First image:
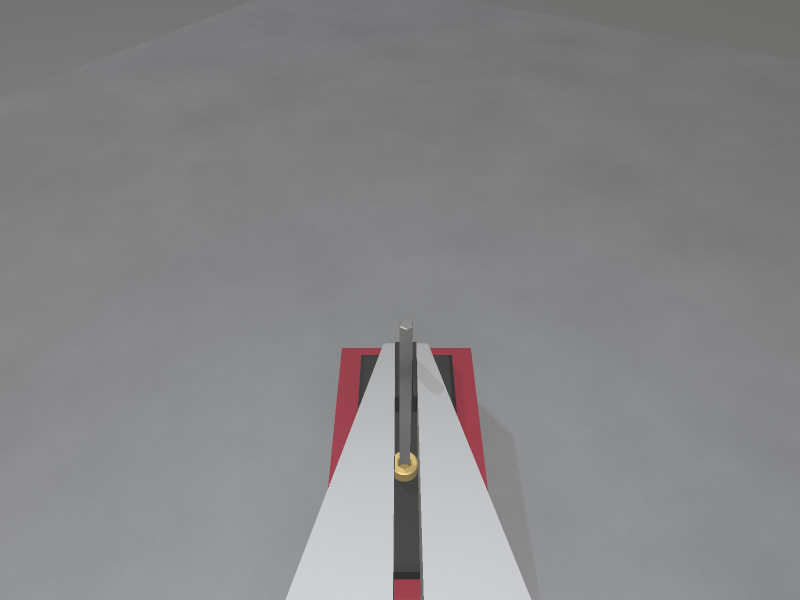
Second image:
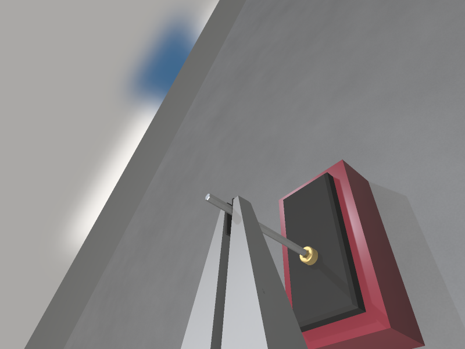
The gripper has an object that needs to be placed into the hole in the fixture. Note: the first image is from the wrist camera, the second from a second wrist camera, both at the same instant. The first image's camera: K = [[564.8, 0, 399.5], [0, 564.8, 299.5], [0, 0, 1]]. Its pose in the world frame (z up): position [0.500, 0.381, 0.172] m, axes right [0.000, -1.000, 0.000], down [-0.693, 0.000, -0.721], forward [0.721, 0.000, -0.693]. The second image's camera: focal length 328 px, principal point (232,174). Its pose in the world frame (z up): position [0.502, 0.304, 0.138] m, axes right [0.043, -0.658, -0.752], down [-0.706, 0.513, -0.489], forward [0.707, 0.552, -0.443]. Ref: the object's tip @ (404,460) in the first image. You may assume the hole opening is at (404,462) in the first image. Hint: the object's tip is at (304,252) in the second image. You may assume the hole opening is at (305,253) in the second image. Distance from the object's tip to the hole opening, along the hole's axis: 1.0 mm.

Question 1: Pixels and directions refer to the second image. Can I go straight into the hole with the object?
Yes. It's lined up and straight, so slide it straight in.
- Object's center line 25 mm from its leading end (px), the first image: (405,405)
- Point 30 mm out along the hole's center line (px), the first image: (405,395)
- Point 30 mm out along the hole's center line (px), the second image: (256,224)
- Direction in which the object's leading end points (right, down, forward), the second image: [0.75, 0.49, 0.45]
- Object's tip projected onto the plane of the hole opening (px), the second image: (305,253)
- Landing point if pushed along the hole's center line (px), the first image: (404,462)
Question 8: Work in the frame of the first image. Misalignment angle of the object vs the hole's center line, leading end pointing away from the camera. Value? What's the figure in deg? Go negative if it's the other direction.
0
